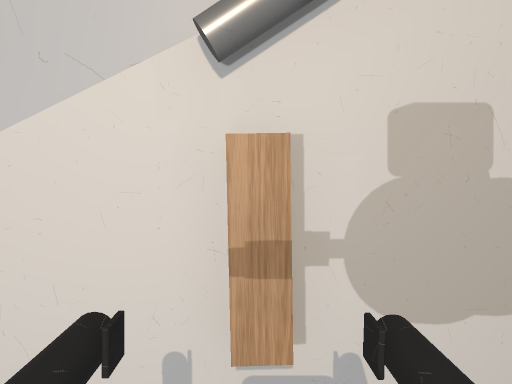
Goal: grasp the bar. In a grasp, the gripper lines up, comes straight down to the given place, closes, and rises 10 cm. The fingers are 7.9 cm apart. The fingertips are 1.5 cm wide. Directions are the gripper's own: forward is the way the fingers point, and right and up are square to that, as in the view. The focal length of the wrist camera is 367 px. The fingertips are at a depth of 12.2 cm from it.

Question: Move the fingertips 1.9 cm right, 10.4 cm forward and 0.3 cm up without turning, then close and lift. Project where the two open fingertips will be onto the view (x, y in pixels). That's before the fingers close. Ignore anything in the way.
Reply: [212, 252] and [340, 254]

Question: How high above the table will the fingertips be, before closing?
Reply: 1.0 cm

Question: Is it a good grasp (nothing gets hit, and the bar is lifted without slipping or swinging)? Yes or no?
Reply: Yes

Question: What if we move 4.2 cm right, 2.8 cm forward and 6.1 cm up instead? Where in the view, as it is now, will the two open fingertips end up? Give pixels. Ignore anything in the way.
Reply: [255, 153] and [450, 157]

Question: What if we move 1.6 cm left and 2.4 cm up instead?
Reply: [75, 260] and [317, 263]

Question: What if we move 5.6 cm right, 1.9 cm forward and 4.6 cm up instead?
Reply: [291, 192] and [498, 195]

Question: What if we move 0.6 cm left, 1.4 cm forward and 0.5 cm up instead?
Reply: [121, 302] and [335, 304]

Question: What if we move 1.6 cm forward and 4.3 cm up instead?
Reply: [139, 197] and [353, 201]

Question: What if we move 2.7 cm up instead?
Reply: [124, 249] and [365, 252]
